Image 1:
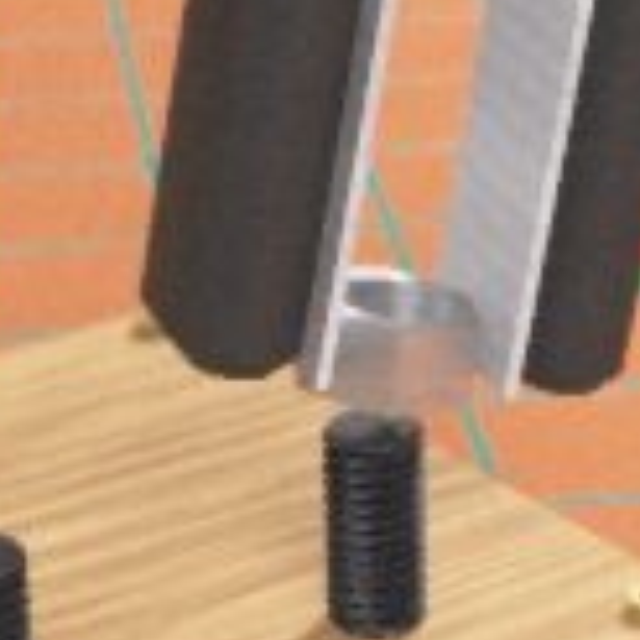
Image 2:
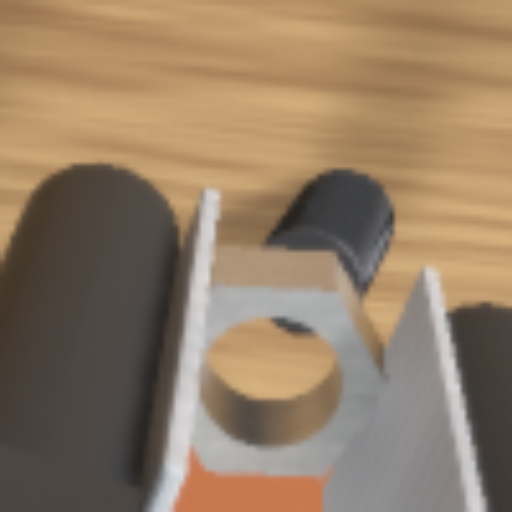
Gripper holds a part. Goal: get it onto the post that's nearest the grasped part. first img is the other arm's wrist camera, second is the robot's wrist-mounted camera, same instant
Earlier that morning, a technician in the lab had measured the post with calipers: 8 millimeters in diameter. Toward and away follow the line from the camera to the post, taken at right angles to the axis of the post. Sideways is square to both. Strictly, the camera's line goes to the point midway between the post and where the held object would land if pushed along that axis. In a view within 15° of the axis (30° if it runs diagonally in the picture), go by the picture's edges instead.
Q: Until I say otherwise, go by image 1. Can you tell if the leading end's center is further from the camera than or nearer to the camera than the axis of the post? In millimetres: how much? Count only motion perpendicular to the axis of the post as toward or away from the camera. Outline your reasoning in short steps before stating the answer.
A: Image 1: leading end at (376, 384), post at (373, 427)
Image 2: leading end at (271, 338), post at (306, 284)
Let g be the gap along the axis, d the offset away from image 1's camera, and s the offset to the right in image 1
s ≈ 0.3 mm
In image 1 it looks 3.2 mm out along the axis: 0.91 g + 0.41 d = 3.2
In image 2 it looks 4.2 mm out along the axis: 0.36 g - 0.92 d + 0.17 s = 4.2
Solving: g = 4.7 mm, d = -2.7 mm
Final answer: 2.7 mm nearer
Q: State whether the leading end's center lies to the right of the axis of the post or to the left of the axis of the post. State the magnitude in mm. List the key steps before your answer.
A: Leading end at (376, 384), post at (373, 427)
Gap along the axis ≈ 4.7 mm
Pushed straight on, it lands at (377, 442)
Its miss has a component of 3.9 px to the right
Scale that way ≈ 13.29 px/mm
Offset = 3.9 / 13.29 = 0.3 mm
Final answer: 0.3 mm right
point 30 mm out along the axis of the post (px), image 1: (365, 48)
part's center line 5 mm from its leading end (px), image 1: (388, 321)
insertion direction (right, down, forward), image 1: [0.00, 0.92, 0.40]
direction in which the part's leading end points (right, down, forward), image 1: [-0.18, 0.93, 0.33]
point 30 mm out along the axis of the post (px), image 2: (201, 467)
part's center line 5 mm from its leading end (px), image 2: (270, 371)
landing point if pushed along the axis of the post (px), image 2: (285, 314)
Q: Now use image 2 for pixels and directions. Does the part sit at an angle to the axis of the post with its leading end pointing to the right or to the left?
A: left
